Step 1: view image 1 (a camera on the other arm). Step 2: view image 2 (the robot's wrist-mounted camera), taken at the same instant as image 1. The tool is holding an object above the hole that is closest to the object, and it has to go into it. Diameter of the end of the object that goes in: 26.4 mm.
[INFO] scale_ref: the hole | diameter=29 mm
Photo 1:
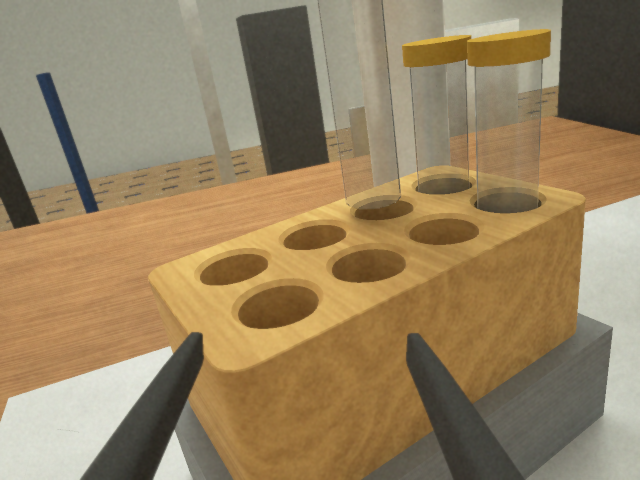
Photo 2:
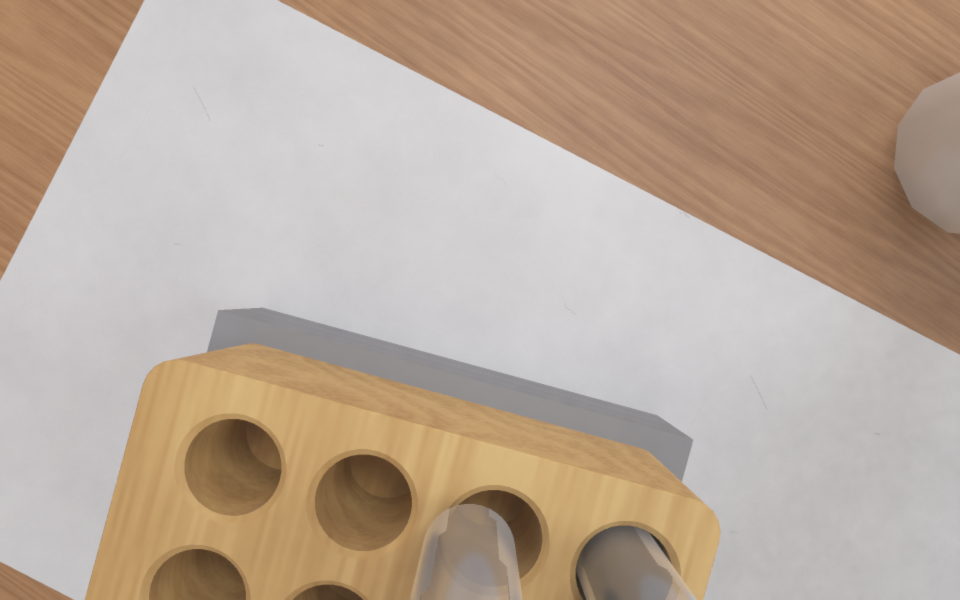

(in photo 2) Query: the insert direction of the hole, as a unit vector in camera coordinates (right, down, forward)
[0.00, -0.01, 1.00]

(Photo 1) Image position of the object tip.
[373, 200]

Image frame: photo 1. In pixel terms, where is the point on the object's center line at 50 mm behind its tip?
[360, 92]

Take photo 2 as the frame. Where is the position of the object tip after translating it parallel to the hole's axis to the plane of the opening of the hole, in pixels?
[469, 541]

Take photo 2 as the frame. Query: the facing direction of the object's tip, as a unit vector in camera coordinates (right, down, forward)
[0.00, 0.00, 1.00]

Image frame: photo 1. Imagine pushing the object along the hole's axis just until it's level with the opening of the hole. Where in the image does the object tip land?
[374, 212]

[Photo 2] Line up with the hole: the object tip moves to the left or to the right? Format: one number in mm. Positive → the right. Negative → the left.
7.3

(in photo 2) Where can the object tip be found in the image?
[469, 548]

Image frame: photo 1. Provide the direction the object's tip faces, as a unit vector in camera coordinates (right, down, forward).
[0.15, 0.90, 0.40]

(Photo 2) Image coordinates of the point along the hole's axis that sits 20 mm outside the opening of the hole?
[495, 567]

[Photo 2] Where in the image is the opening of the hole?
[493, 540]

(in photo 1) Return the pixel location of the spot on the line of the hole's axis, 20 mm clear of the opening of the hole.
[379, 167]

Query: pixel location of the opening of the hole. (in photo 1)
[383, 206]

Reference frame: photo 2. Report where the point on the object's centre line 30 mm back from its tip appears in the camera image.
[467, 592]
